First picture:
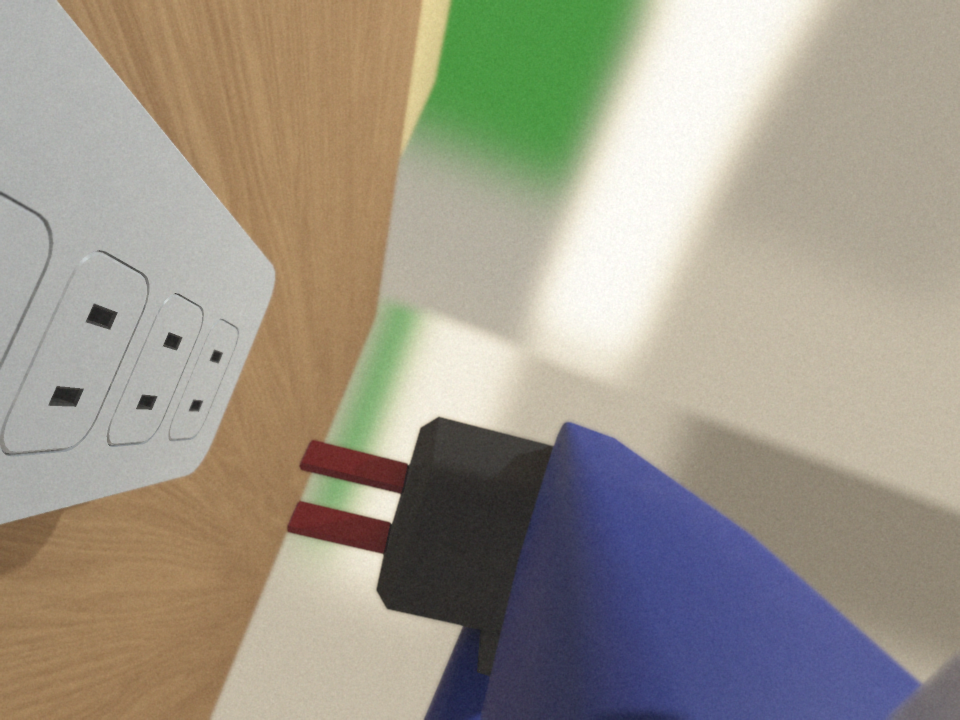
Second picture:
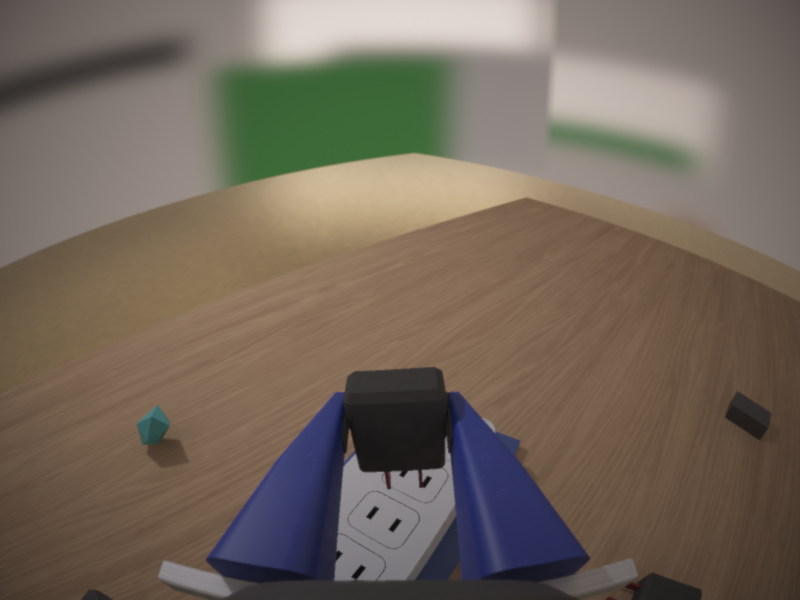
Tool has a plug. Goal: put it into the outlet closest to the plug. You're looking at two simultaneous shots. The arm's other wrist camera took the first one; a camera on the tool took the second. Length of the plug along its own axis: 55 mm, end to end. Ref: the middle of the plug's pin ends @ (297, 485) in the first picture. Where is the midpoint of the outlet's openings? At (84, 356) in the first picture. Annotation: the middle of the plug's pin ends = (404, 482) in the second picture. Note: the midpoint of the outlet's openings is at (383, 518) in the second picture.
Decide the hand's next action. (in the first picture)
Swing the plug's back end 5.2° down in the image, pivoting on its leading end. Twist it 32.4° clockwise, as seen from its back end. Move the plug 7.9 mm up in the image and 5.5 mm toward the camera. Then push it straight in.
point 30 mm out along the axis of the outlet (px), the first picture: (279, 423)
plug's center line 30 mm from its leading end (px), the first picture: (478, 528)
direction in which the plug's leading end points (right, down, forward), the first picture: [-0.96, -0.26, -0.11]
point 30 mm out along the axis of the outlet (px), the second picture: (381, 488)
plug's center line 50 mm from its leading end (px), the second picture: (395, 392)
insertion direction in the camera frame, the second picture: [0.00, 0.86, 0.51]
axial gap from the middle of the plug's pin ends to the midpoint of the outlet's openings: 35.5 mm
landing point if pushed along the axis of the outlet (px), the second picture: (404, 520)
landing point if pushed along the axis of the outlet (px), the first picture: (76, 410)
